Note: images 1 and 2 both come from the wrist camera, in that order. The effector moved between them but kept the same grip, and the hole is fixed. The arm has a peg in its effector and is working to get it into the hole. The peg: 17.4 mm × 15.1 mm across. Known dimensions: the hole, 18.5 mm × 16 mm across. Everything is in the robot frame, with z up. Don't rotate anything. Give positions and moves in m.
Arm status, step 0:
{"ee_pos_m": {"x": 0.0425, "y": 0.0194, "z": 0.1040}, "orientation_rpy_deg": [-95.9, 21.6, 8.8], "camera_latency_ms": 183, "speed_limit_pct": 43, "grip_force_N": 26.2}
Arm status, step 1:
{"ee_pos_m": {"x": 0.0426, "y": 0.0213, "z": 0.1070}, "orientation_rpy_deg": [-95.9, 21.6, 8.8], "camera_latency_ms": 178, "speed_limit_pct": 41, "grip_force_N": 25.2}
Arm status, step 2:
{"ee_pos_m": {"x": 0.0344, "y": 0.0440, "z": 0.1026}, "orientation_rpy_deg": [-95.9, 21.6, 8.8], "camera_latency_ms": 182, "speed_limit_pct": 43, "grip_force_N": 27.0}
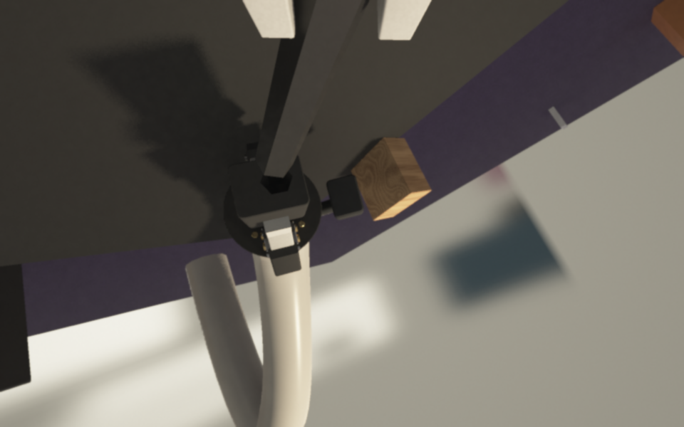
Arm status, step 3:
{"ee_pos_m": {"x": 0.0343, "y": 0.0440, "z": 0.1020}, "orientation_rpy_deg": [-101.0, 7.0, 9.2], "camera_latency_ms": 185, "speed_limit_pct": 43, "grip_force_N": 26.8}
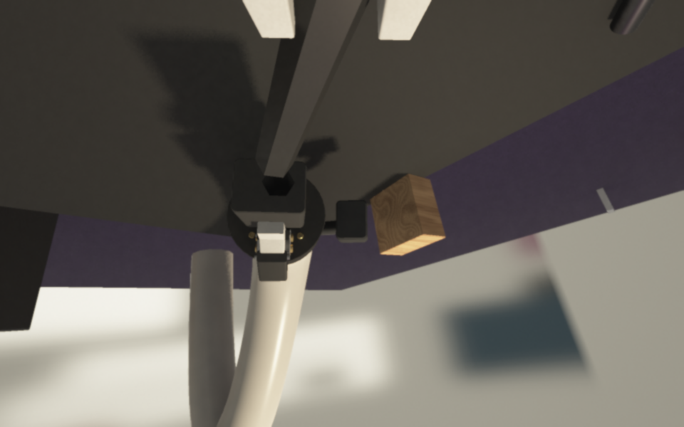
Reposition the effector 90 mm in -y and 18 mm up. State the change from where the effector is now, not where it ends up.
{"x": 0.0000, "y": -0.0900, "z": 0.0180}

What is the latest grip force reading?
26.8 N

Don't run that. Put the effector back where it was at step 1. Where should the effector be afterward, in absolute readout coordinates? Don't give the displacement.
{"x": 0.0426, "y": 0.0213, "z": 0.1070}
